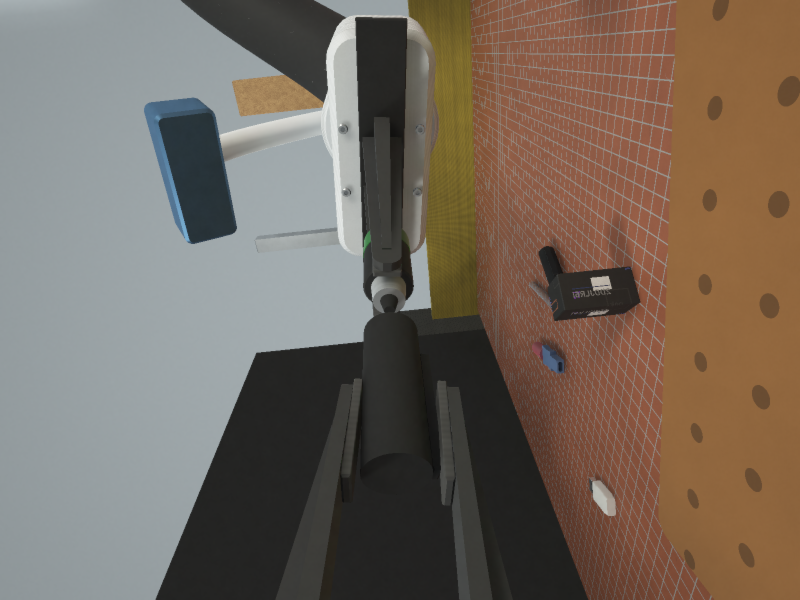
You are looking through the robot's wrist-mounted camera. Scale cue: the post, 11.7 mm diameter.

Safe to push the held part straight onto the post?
Yes. It's lined up and straight, so push it straight on.
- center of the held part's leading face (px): (390, 332)
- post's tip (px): (389, 310)
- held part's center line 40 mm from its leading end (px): (395, 447)
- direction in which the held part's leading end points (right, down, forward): [-0.04, -0.61, 0.79]
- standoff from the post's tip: 10.5 mm
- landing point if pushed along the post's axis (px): (389, 310)
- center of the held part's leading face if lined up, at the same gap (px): (390, 332)
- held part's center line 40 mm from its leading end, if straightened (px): (395, 447)
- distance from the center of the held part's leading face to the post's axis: 0.1 mm
